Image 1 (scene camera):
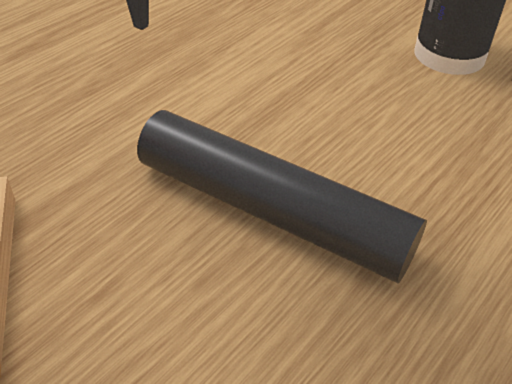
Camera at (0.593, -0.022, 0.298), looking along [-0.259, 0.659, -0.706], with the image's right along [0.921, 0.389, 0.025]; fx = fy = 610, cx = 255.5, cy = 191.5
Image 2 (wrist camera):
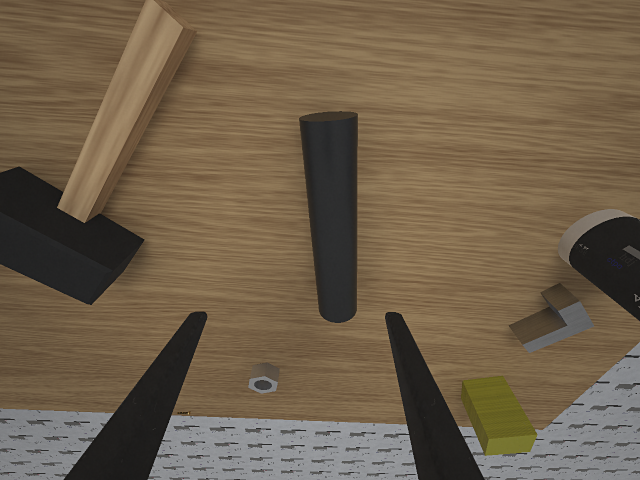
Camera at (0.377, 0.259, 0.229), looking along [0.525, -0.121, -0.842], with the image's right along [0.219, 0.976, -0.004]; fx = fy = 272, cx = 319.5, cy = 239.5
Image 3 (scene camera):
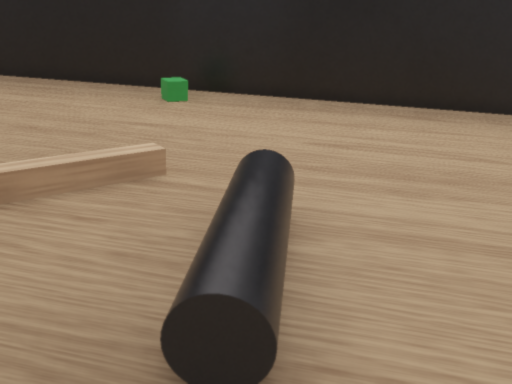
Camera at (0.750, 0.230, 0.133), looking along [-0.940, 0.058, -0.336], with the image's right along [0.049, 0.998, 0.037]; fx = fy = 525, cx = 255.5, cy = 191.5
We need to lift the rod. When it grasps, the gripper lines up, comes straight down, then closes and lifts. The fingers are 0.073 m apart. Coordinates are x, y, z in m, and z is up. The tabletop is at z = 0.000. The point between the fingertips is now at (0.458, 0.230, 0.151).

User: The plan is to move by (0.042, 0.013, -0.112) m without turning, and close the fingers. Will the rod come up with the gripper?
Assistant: No

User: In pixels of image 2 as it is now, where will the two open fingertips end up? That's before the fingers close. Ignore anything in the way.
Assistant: (291, 243) and (379, 243)

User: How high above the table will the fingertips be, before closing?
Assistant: 0.039 m

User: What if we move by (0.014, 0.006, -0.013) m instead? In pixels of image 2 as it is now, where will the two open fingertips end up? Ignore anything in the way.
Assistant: (242, 312) and (396, 312)

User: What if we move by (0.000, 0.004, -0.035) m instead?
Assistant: (237, 261) and (378, 261)

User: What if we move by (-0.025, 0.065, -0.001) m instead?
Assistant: (356, 233) and (574, 234)

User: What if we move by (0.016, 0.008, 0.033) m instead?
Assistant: (216, 418) and (433, 419)

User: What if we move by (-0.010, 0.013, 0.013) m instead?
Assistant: (214, 318) and (426, 319)

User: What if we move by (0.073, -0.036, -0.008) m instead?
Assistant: (209, 396) and (333, 397)

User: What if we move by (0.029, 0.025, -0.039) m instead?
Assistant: (293, 290) and (419, 290)

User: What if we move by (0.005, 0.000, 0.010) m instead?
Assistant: (203, 343) and (391, 343)
